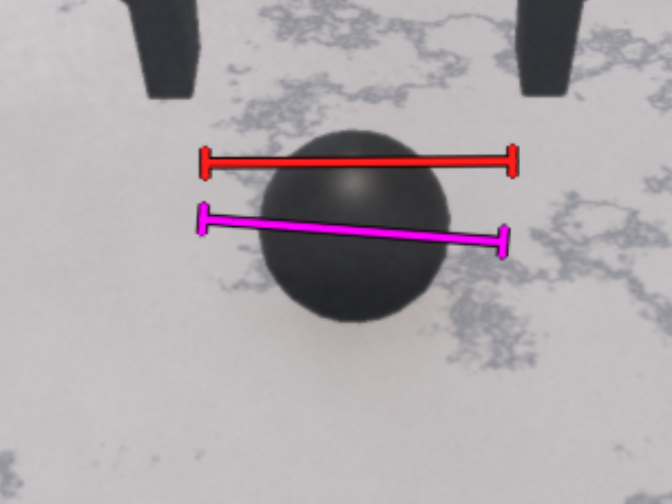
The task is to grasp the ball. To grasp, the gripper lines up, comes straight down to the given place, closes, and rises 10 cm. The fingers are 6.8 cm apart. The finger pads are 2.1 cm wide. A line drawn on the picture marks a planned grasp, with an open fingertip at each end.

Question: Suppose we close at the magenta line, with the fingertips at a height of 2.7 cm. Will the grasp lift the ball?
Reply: Yes
